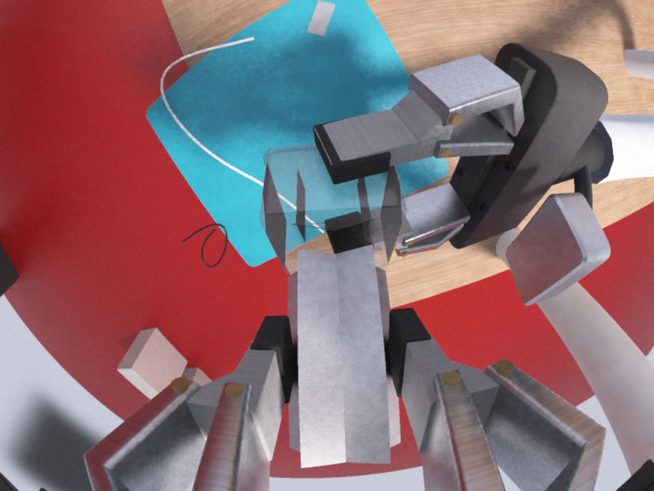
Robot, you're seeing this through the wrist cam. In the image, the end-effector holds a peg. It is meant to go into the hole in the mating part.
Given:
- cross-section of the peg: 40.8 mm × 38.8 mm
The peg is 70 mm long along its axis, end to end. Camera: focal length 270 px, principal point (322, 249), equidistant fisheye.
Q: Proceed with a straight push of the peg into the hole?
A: Yes. It's lined up and straight, so slide it straight in.
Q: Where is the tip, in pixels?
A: (336, 267)
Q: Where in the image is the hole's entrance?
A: (335, 247)
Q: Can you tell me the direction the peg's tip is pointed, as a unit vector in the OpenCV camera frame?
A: [-0.03, -0.89, 0.46]
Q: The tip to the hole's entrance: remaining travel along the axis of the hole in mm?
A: 8.6 mm
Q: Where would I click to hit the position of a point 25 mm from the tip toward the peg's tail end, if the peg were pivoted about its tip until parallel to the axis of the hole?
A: (340, 330)
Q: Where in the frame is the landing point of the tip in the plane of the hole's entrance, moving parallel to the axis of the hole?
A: (335, 247)
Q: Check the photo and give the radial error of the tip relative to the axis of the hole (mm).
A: 0.1 mm
